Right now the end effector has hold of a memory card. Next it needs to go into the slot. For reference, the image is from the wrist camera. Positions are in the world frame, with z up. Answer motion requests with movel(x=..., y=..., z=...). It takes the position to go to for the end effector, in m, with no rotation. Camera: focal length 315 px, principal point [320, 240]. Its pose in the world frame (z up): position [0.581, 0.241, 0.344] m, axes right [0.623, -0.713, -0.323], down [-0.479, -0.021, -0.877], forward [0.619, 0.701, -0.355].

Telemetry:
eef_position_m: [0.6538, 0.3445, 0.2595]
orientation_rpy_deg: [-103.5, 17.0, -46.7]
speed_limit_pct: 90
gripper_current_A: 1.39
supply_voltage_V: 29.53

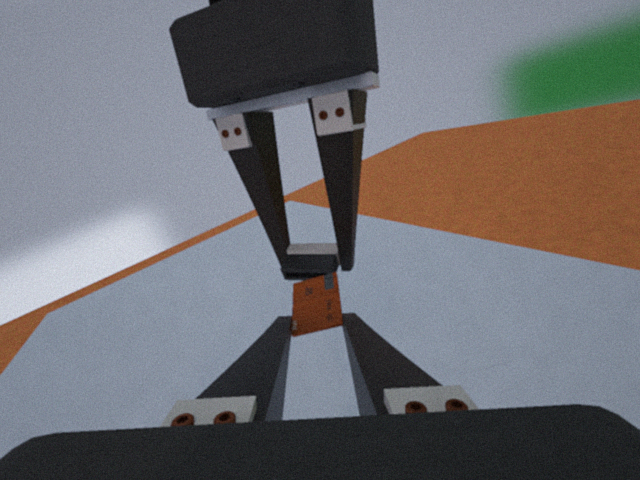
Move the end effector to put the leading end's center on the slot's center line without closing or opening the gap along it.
movel(x=0.6511, y=0.3553, z=0.2550)
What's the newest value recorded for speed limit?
90%
